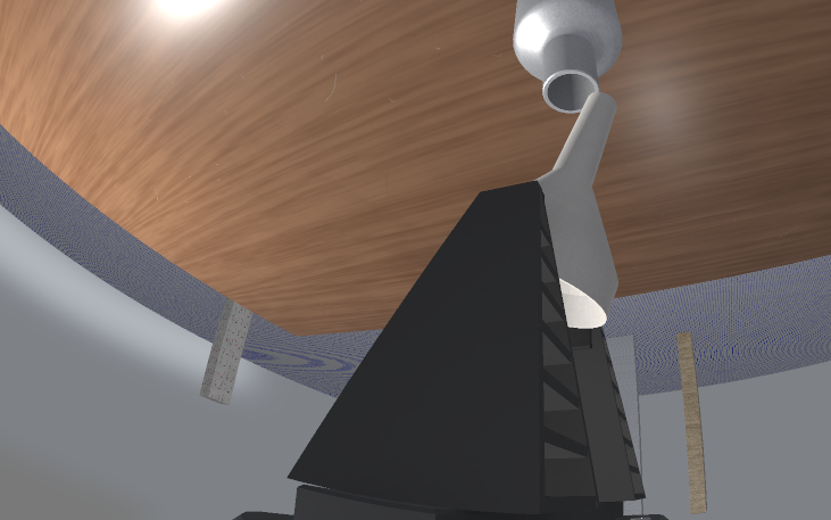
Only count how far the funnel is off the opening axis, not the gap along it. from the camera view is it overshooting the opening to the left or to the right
to the right
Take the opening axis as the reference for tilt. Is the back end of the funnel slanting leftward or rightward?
It slants leftward.
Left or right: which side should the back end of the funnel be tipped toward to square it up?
Right
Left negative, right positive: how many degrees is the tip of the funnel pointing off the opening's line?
21°
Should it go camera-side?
No.
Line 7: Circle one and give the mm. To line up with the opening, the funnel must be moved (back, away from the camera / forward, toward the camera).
Back, away from the camera, 4 mm
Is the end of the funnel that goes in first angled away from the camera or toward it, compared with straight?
toward
